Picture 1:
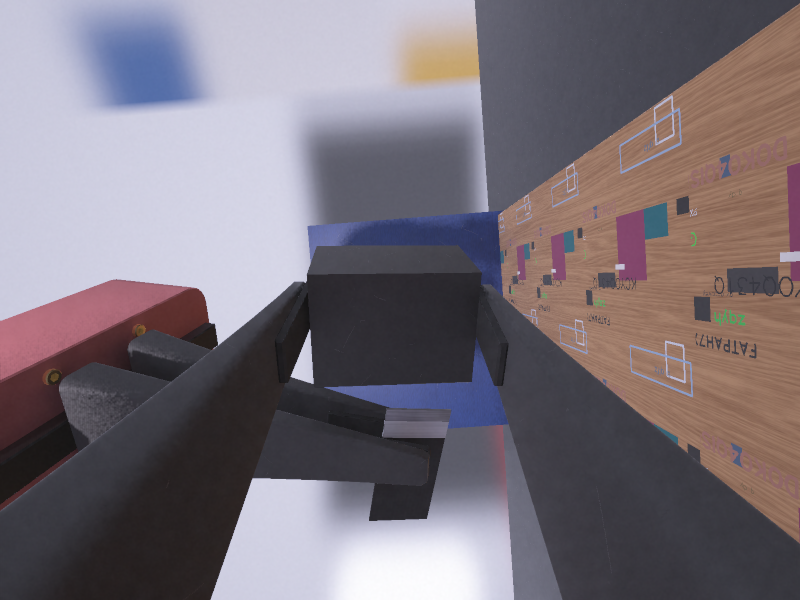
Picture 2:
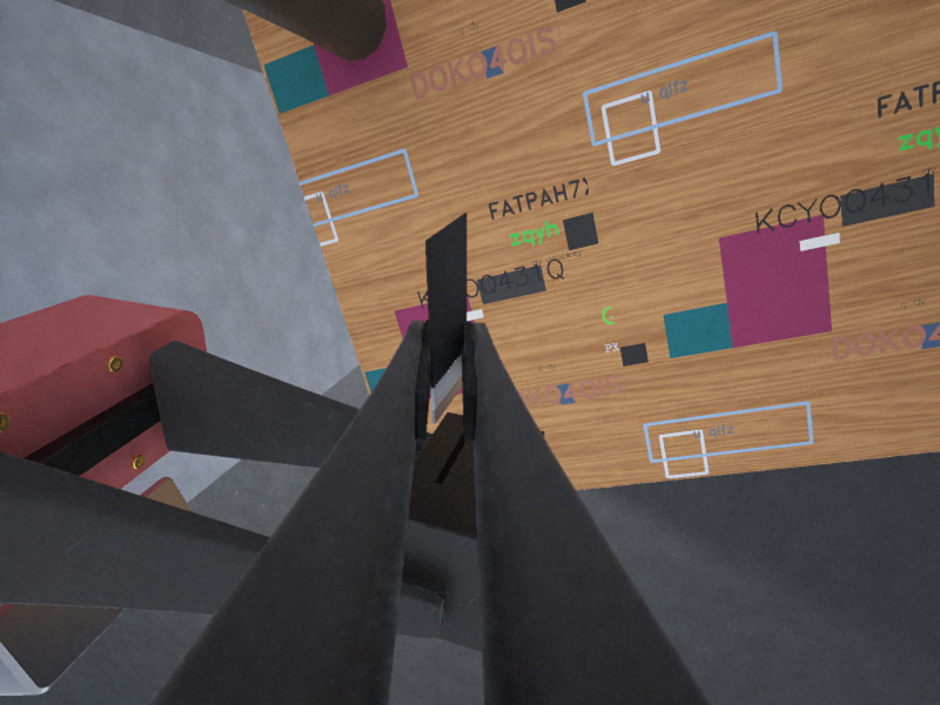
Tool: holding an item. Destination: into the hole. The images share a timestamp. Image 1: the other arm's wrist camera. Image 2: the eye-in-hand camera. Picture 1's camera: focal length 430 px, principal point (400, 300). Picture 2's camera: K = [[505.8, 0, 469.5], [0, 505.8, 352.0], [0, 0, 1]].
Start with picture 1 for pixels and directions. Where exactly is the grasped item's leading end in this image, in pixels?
(419, 409)
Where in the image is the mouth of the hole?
(398, 369)
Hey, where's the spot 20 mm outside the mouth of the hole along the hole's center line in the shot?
(397, 426)
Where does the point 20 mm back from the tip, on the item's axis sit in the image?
(409, 463)
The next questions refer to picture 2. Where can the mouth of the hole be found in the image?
(452, 456)
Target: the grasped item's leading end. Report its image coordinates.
(450, 400)
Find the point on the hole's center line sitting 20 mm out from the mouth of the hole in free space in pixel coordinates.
(455, 383)
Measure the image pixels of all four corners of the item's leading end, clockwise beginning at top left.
(464, 378), (467, 379), (435, 424), (432, 423)
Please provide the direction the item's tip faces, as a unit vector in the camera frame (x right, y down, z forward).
[-0.01, 0.85, 0.52]
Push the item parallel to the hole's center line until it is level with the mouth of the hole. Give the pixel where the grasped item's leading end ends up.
(449, 440)
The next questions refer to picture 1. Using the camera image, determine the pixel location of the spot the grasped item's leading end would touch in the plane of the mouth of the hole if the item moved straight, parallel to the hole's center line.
(421, 374)
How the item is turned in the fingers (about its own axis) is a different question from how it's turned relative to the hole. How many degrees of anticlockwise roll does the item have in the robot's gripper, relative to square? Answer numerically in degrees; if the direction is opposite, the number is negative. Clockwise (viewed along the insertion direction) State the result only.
-23
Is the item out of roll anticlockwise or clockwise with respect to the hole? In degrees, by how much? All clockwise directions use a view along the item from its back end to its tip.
5° clockwise
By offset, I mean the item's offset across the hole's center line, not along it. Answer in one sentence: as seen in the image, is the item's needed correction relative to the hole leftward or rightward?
Its needed correction is leftward.
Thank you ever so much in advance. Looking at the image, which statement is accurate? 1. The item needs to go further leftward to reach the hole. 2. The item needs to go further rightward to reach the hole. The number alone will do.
1
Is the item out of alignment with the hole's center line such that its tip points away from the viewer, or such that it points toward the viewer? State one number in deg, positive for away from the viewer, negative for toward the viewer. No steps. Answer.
1
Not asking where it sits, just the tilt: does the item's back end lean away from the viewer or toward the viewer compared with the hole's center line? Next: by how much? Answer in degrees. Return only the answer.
1° toward
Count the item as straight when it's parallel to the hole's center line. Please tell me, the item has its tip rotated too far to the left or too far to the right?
Too far to the right.
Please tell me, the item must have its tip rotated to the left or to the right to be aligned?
To the left.
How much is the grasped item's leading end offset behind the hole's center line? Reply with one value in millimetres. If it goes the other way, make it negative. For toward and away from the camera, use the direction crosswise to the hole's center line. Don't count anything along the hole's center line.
-2.1
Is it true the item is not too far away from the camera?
Yes
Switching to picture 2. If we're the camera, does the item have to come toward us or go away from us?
toward us
